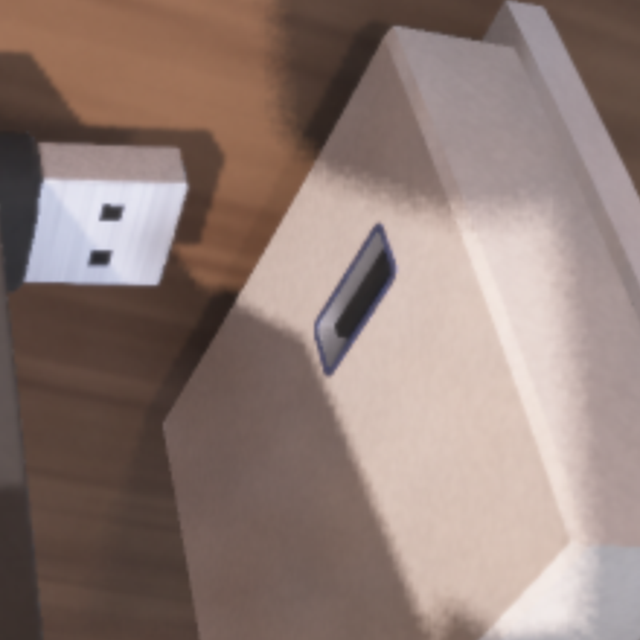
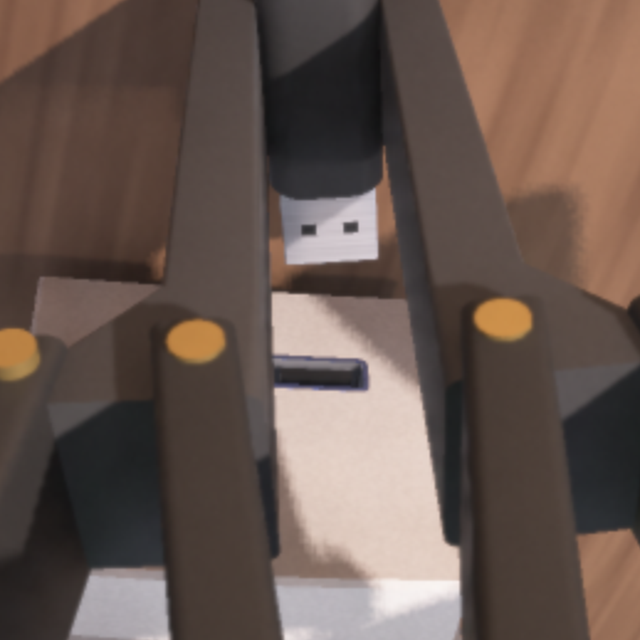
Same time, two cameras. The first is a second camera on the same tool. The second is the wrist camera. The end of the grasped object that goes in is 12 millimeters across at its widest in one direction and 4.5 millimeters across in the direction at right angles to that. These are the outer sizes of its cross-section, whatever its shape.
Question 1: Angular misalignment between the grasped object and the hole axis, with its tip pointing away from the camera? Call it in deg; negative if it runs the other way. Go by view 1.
-7

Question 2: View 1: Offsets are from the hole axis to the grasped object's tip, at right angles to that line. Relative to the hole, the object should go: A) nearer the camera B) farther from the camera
A

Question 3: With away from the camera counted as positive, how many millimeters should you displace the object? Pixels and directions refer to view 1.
-4.5 mm

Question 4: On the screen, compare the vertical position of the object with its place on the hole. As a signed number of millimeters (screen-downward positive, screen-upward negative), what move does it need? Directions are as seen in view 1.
+4.9 mm

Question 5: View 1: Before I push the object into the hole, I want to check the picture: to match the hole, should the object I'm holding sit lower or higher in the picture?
lower

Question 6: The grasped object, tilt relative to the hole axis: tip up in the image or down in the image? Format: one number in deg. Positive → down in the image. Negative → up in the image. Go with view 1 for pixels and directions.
-6

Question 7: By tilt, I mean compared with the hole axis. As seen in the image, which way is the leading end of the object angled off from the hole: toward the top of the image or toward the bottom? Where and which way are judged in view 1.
top
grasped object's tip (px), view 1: (170, 217)
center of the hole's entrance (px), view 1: (353, 301)
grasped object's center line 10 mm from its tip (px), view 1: (50, 214)
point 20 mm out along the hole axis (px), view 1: (130, 273)
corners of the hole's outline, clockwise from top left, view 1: (378, 229), (393, 273), (328, 370), (317, 327)
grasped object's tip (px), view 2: (330, 252)
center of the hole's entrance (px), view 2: (317, 373)
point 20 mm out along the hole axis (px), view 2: (335, 259)
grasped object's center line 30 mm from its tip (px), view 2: (319, 56)
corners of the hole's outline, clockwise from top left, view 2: (270, 358), (362, 362), (364, 388), (271, 383)
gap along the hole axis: 0.0156 m
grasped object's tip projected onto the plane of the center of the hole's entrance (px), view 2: (317, 339)
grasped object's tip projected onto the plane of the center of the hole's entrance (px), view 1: (337, 240)

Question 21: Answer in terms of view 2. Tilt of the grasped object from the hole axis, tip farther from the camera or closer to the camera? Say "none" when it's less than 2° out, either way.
none
